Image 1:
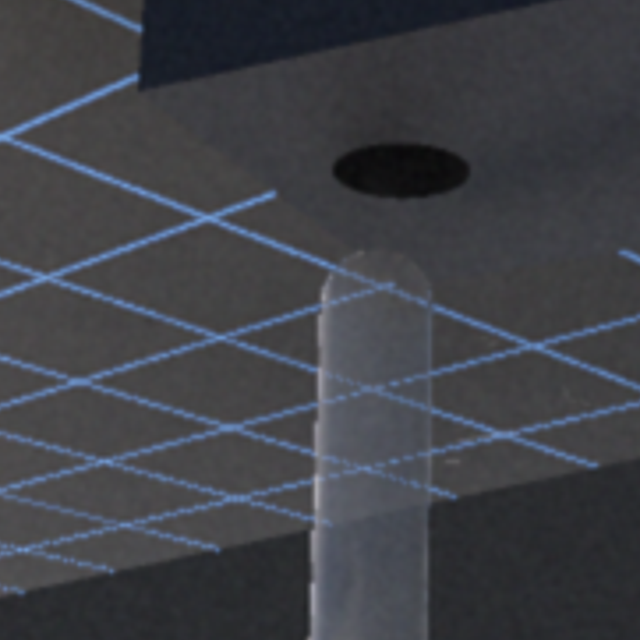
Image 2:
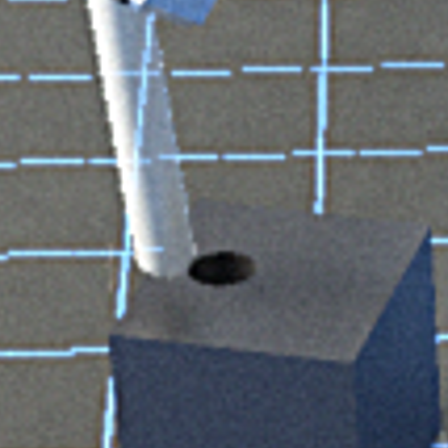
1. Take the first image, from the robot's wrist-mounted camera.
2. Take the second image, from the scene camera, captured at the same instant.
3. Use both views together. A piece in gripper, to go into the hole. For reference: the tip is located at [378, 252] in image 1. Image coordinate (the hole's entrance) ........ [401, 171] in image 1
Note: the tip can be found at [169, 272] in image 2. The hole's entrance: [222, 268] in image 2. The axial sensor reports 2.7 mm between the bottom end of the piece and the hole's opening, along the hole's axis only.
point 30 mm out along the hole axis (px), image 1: [395, 584]
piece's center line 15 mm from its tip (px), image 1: [373, 448]
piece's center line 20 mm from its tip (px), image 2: [148, 155]
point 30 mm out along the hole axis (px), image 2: [206, 85]
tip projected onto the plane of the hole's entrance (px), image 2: [170, 289]
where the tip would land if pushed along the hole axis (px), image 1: [378, 218]
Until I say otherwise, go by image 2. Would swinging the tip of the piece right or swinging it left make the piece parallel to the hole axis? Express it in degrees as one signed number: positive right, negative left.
-4
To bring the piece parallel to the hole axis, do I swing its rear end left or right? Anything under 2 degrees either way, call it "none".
right
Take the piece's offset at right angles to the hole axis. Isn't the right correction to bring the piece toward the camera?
No
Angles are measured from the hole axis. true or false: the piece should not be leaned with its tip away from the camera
true
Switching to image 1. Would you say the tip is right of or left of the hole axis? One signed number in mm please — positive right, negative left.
-1.6
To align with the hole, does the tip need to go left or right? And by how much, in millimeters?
1.6 mm right
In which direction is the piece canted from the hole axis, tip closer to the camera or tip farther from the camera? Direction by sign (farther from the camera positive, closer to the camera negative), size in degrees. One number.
-5
